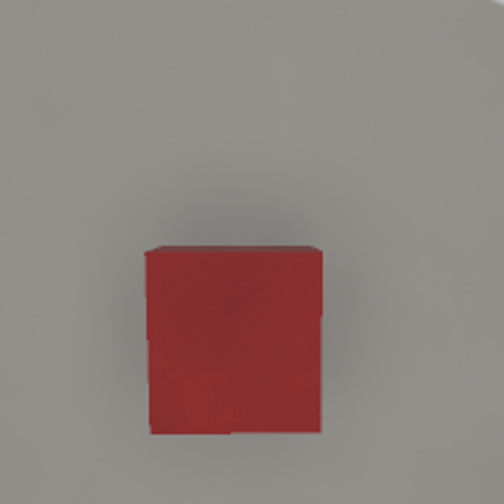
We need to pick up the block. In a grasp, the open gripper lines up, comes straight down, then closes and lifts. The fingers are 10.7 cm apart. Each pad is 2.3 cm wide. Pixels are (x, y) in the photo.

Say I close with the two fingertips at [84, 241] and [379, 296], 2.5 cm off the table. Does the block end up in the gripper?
Yes.
